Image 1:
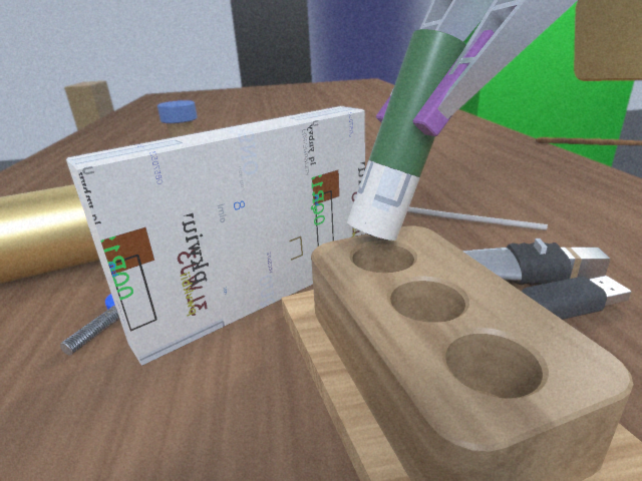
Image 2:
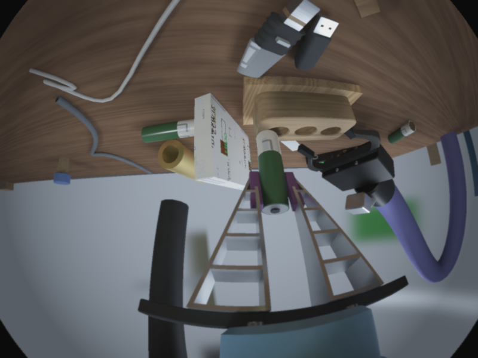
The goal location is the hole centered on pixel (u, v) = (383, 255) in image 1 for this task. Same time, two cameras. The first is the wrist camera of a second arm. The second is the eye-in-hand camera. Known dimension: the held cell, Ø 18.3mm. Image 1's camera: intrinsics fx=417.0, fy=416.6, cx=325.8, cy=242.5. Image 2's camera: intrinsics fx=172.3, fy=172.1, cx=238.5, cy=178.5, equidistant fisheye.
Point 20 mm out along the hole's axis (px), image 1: [384, 199]
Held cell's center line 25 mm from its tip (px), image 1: [396, 162]
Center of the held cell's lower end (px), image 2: [267, 137]
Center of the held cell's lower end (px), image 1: [371, 231]
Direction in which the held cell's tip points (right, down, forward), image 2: [0.02, -0.83, 0.56]
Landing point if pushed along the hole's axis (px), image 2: [266, 132]
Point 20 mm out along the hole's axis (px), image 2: [280, 154]
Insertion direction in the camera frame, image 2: [-0.08, -0.98, 0.16]

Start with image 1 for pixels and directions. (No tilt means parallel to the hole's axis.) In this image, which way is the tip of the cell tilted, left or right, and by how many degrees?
Left, 19.2 degrees

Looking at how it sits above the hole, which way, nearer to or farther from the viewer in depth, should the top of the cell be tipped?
Toward the viewer

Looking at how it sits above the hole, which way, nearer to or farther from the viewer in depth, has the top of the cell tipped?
Away from the viewer
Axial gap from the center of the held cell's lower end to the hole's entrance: 4.7 mm

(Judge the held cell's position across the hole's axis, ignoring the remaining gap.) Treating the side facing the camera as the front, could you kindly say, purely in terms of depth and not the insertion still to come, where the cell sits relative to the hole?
Behind it

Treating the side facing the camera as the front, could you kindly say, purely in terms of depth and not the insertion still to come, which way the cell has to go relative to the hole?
Toward the front
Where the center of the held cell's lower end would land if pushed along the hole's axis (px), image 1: [371, 243]
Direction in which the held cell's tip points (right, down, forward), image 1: [-0.31, 0.92, 0.22]
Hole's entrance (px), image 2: [277, 132]

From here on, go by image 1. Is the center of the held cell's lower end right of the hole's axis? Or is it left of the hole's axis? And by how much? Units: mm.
4.1 mm left

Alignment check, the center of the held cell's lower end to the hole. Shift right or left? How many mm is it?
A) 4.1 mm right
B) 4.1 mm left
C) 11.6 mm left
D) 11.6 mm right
A

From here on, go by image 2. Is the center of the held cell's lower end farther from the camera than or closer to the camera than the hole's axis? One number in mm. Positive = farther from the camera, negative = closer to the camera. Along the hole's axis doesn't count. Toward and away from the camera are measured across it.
-2.5

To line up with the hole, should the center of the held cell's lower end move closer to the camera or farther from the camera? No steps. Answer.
Farther
